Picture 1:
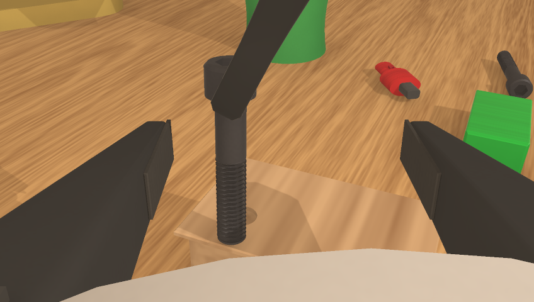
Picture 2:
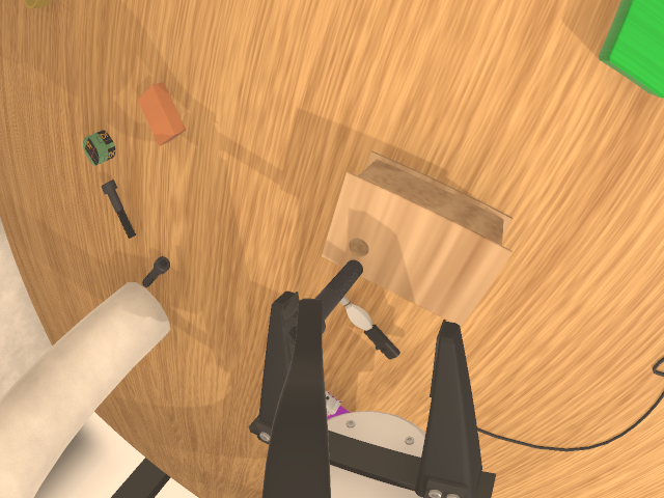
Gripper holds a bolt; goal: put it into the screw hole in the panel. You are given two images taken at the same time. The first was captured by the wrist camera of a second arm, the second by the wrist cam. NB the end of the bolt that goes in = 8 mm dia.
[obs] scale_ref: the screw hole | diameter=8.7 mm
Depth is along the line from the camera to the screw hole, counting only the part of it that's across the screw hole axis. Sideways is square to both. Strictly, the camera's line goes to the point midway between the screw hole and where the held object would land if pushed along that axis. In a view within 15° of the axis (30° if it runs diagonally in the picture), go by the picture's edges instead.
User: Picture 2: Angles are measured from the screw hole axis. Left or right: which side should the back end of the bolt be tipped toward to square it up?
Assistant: Right
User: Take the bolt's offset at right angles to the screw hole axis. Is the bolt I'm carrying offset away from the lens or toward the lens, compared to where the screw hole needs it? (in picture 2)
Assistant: It's offset away from the lens.
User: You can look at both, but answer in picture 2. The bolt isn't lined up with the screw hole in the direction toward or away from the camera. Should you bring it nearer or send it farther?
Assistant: Nearer
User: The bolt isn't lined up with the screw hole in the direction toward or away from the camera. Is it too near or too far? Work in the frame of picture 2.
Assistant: Too far
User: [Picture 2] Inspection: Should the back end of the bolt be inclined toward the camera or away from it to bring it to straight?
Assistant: The back end should be inclined 5° away from the camera.
